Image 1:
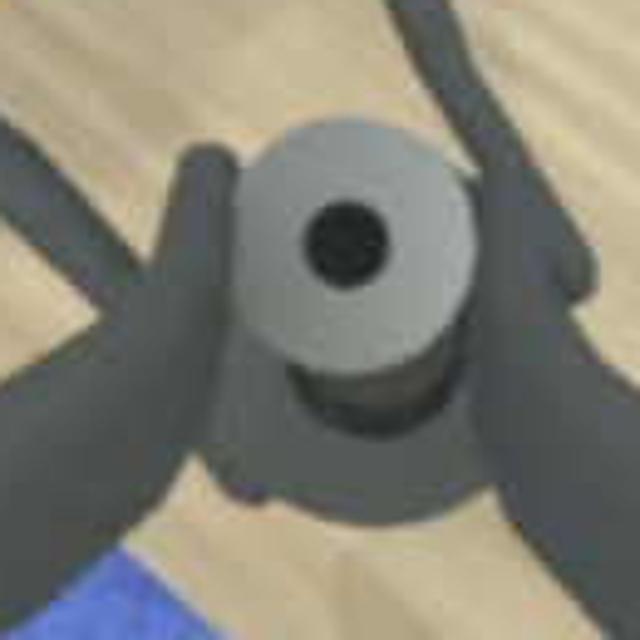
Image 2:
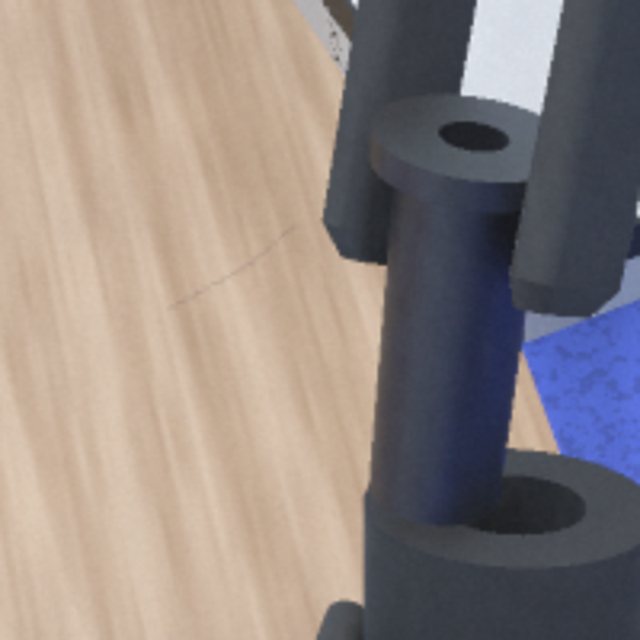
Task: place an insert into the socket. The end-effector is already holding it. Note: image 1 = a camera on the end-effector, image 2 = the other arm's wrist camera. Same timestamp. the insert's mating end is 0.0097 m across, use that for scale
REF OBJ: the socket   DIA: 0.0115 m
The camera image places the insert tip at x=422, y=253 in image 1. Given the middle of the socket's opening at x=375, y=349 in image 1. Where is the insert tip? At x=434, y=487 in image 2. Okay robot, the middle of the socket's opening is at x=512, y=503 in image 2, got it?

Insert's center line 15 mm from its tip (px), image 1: x=383, y=248
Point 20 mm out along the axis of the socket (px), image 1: x=376, y=397
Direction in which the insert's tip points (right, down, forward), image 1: [0.14, 0.02, 0.99]
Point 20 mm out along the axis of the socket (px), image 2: x=526, y=242
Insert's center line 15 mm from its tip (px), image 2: x=455, y=304
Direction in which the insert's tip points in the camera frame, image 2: [-0.14, 0.75, 0.64]
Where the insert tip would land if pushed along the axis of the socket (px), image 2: x=433, y=519
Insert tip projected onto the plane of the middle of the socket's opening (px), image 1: x=422, y=249
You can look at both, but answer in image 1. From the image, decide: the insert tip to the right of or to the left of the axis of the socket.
Right
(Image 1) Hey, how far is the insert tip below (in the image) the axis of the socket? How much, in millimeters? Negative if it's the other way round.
-6
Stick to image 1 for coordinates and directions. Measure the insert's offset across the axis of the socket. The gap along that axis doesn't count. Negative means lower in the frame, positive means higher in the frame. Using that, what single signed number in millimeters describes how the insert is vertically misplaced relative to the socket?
+6 mm
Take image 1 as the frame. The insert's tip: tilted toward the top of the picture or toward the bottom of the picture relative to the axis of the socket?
Down
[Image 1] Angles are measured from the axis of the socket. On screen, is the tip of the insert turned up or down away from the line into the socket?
down
